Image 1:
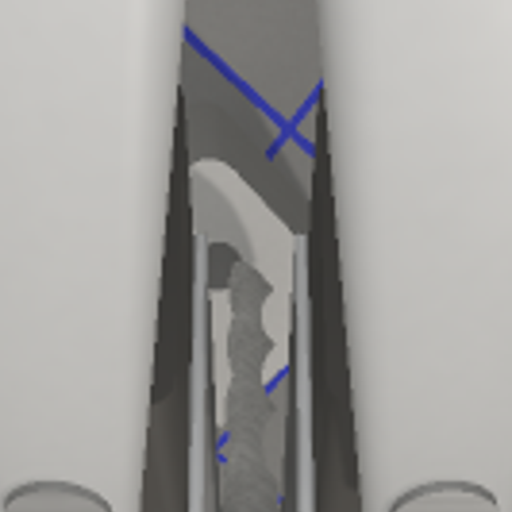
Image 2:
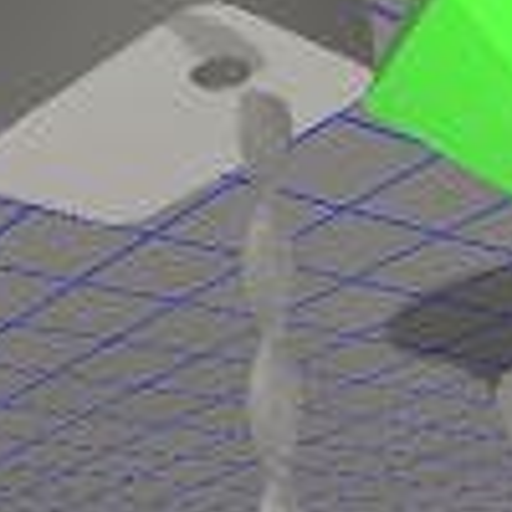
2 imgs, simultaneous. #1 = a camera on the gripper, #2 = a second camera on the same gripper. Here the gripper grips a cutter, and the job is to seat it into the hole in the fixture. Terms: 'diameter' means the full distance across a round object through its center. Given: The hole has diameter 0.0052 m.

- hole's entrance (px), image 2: [221, 73]
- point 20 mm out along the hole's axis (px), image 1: [226, 354]

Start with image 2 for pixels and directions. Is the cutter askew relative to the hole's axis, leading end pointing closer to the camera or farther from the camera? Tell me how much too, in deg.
closer, 1°

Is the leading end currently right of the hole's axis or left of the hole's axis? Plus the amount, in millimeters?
right, 3.4 mm

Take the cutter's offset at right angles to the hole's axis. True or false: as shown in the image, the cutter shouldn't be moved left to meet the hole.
False
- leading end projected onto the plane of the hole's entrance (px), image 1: [249, 267]
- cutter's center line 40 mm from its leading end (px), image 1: [251, 498]
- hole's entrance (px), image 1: [218, 266]
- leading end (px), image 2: [263, 99]
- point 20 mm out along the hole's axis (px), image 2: [243, 297]
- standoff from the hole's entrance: 2.6 mm
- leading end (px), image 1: [251, 277]
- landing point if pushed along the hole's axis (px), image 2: [260, 71]

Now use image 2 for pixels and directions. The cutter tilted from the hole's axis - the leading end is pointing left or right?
right

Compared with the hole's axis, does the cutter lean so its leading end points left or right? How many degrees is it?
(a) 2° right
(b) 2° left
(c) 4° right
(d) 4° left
c

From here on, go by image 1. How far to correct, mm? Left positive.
3.3 mm

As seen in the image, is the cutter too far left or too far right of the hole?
Too far right
